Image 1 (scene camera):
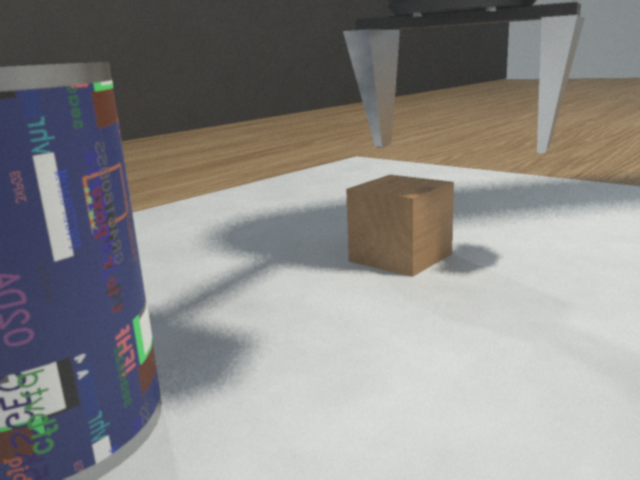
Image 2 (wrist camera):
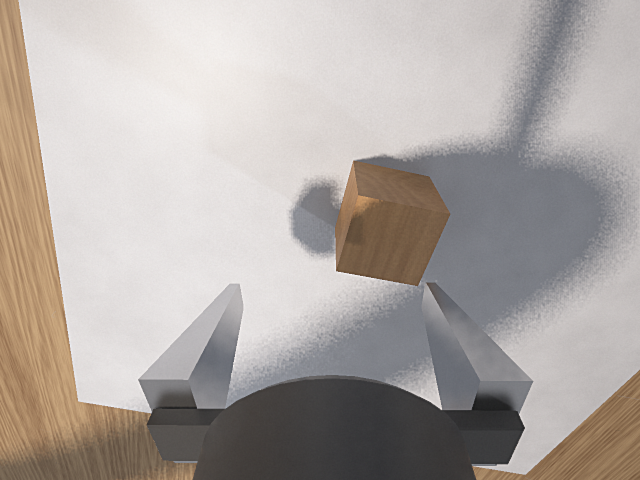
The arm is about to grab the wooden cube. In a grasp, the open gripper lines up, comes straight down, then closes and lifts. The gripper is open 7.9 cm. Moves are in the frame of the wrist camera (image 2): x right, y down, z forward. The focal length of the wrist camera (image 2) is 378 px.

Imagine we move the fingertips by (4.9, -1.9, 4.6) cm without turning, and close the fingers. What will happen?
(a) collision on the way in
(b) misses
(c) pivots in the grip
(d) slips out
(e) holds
a

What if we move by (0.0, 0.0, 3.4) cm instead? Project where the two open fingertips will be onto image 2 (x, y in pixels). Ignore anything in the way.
(255, 285) and (405, 285)

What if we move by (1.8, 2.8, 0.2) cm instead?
(282, 357) and (462, 357)
